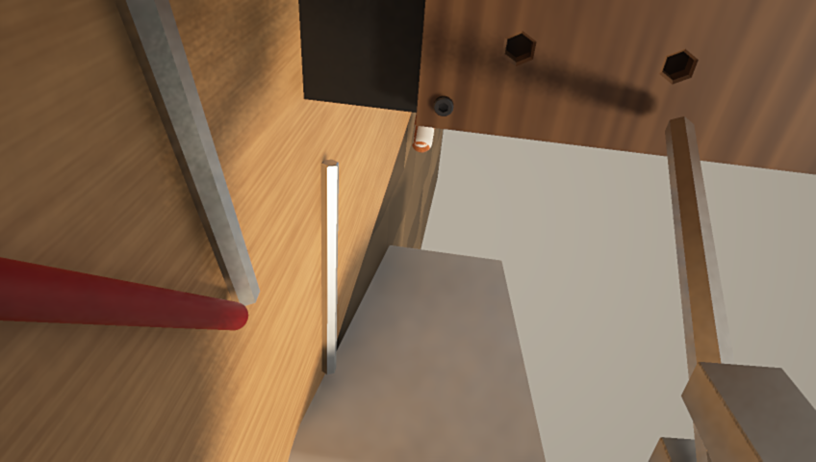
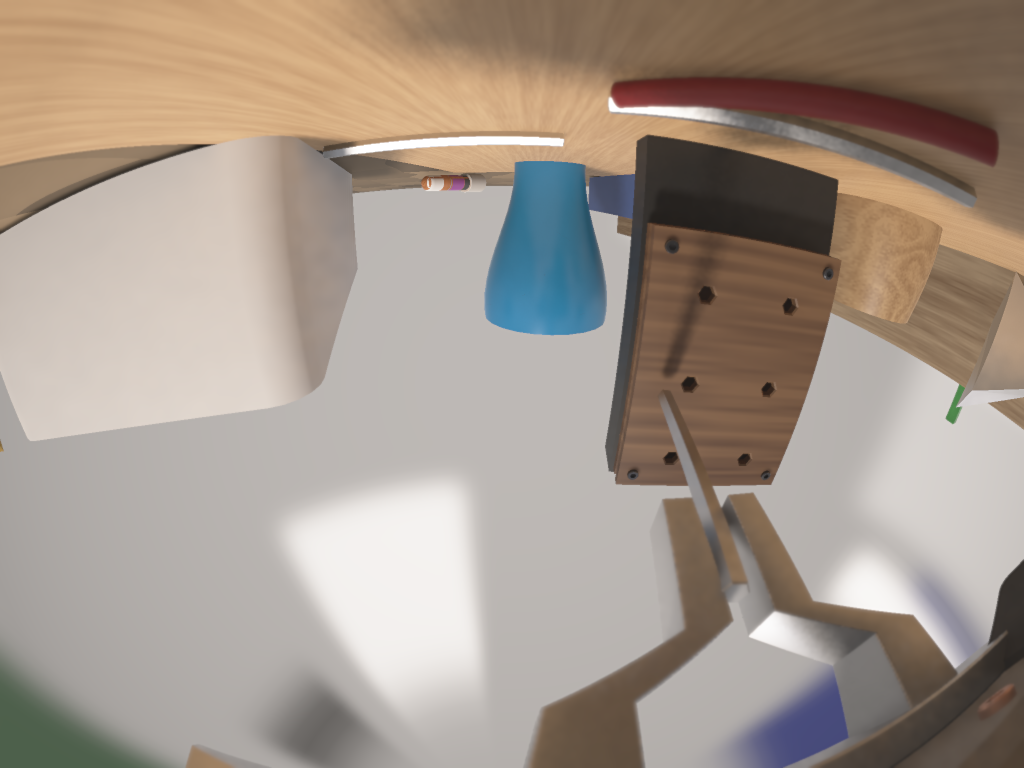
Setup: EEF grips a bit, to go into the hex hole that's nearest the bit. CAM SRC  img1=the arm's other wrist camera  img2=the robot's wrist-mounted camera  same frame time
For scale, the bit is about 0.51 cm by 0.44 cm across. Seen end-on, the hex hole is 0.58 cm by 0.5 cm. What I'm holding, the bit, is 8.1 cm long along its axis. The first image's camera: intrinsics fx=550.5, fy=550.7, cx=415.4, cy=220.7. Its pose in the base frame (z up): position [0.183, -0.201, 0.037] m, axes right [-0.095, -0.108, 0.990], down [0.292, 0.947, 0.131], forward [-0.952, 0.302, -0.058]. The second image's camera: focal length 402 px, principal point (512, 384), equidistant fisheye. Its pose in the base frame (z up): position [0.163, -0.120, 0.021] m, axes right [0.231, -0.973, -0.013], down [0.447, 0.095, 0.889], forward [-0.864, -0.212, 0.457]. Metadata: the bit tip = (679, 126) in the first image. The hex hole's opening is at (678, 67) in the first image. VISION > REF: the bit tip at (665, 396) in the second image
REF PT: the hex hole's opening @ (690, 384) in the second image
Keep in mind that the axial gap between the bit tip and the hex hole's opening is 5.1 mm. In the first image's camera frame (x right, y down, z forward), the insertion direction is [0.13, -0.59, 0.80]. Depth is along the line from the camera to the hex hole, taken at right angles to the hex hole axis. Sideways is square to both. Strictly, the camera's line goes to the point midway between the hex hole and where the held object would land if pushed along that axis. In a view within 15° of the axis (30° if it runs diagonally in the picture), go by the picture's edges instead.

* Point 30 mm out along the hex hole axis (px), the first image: (731, 141)
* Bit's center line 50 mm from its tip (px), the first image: (706, 333)
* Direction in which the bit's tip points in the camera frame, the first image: [0.27, -0.65, 0.71]
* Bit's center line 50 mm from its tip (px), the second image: (698, 481)
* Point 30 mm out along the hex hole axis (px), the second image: (720, 436)
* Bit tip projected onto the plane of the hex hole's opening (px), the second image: (661, 388)
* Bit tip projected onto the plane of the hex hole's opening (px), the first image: (672, 115)
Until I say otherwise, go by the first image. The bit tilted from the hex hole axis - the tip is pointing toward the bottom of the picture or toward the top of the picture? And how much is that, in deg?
Up, 5.8 deg
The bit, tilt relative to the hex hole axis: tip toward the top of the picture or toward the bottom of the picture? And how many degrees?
Up, 5.8 deg
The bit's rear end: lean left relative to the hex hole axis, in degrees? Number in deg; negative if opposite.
8.6
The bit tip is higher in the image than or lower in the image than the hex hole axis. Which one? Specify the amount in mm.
Lower, 9.9 mm
